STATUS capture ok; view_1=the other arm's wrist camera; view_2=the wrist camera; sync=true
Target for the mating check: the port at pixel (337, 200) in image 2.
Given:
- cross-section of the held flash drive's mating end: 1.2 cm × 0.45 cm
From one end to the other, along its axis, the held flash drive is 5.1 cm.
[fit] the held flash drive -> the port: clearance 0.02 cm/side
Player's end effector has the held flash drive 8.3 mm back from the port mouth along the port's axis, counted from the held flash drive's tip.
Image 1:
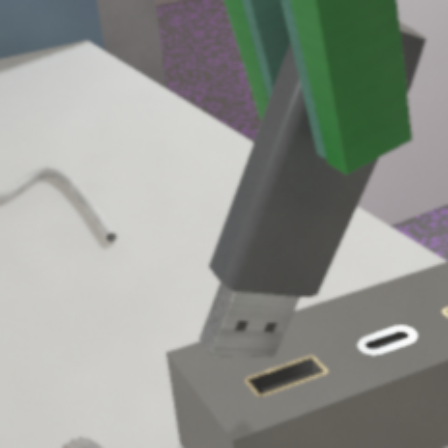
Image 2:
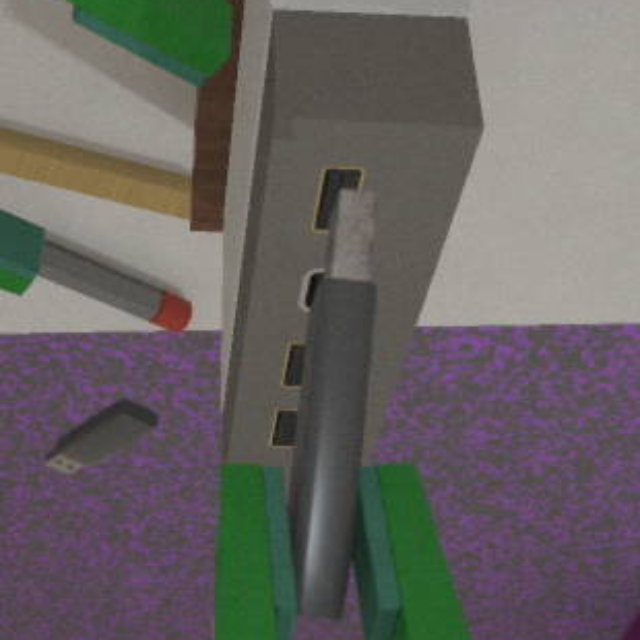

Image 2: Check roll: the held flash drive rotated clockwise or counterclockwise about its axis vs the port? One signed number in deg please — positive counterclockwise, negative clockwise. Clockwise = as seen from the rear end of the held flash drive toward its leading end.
1

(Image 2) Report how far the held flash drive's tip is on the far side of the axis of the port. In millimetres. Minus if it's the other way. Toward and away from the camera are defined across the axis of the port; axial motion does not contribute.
-8

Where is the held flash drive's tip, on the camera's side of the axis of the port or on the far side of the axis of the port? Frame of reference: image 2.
Camera's side

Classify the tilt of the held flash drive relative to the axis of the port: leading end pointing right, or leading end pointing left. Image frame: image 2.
Right

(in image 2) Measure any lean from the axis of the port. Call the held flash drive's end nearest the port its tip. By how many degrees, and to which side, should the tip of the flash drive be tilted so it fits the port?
9° to the left

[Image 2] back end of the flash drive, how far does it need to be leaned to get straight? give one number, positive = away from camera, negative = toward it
-22°

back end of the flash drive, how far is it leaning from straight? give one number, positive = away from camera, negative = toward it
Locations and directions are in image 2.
+22°
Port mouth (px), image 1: (286, 375)
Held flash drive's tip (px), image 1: (236, 349)
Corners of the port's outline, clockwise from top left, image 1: (246, 379), (311, 357), (326, 372), (259, 395)
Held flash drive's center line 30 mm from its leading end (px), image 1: (309, 171)
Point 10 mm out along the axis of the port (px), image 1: (284, 325)
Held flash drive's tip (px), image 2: (352, 205)
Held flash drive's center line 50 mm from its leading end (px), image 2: (309, 605)
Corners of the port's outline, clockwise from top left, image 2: (325, 167), (362, 169), (348, 231), (313, 229)
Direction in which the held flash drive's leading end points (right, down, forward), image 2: [0.13, -0.97, 0.18]
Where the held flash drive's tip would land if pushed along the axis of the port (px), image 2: (349, 157)
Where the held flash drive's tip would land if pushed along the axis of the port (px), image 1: (240, 390)
